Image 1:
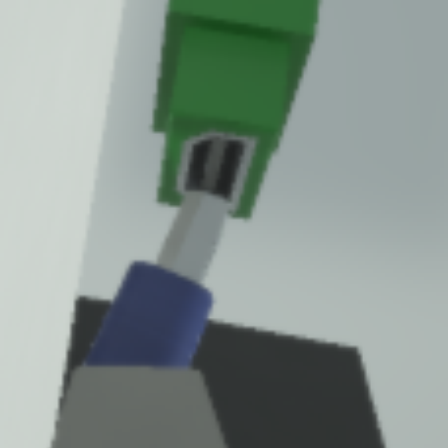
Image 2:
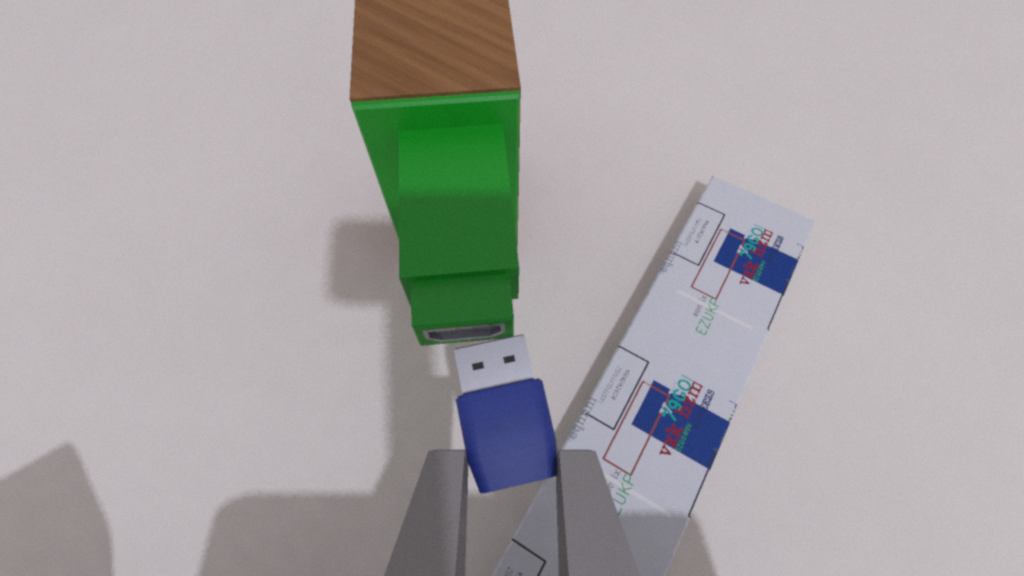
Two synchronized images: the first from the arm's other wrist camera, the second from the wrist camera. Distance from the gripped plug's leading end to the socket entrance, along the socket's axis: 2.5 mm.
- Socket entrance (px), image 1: (212, 171)
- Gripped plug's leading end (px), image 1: (205, 213)
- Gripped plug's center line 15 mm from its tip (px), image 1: (146, 349)
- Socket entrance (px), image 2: (465, 333)
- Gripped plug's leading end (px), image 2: (489, 342)
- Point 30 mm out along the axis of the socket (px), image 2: (474, 491)
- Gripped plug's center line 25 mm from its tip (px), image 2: (516, 471)
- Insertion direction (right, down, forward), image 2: [-0.10, -0.89, 0.45]
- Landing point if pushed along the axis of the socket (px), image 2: (488, 331)
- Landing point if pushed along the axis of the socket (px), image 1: (208, 192)

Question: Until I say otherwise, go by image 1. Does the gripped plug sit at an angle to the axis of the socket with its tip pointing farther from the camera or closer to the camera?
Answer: Closer

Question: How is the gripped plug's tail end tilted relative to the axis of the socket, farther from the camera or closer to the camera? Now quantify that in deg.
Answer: Farther, 7°

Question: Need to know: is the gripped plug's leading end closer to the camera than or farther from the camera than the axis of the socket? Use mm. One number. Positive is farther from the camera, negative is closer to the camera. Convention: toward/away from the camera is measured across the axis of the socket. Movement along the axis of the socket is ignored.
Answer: 4.6

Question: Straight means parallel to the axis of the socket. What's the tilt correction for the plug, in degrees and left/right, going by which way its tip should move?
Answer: 14° left

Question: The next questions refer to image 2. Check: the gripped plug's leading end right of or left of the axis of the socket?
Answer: Right

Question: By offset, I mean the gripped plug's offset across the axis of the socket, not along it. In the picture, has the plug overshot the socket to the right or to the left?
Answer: It has overshot to the right.

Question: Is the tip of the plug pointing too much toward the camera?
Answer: Yes

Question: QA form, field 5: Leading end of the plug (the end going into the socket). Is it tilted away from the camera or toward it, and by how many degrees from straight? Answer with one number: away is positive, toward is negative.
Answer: -13°
